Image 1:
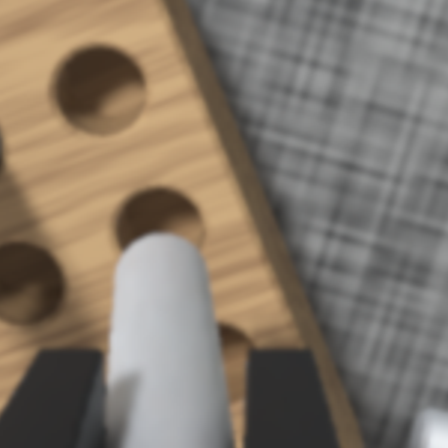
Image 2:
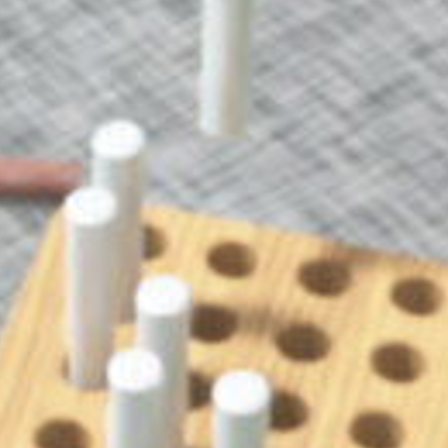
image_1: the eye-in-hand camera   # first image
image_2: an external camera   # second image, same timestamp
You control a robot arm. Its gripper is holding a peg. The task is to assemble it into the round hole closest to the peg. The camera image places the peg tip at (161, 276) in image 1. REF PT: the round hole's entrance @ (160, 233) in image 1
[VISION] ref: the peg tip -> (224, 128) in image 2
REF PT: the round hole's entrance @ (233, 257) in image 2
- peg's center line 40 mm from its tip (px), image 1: (167, 404)
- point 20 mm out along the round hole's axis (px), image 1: (148, 282)
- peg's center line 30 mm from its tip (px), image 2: (229, 18)
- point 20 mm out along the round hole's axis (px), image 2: (237, 196)
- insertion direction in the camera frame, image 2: [0.06, 0.69, 0.72]
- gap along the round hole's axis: 35.4 mm
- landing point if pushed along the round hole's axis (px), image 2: (219, 239)
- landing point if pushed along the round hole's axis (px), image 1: (180, 190)

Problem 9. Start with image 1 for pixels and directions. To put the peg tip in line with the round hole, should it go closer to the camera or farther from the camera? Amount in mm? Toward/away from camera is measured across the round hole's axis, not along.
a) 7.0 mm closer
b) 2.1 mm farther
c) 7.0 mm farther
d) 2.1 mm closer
c

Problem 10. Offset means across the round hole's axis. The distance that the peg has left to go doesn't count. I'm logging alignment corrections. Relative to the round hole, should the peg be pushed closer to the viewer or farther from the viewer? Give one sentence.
It should be pushed farther from the viewer.

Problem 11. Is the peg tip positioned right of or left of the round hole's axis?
right

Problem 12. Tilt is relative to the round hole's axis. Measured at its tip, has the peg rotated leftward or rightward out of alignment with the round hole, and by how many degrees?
Leftward, 4°

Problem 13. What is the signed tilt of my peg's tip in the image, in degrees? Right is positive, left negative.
-4°

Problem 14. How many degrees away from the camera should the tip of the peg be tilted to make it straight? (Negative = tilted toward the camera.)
-5°

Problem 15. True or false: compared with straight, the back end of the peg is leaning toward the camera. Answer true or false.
true

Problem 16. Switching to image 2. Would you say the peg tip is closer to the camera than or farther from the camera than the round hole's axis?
farther

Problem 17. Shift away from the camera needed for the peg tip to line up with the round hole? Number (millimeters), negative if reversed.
-6.1
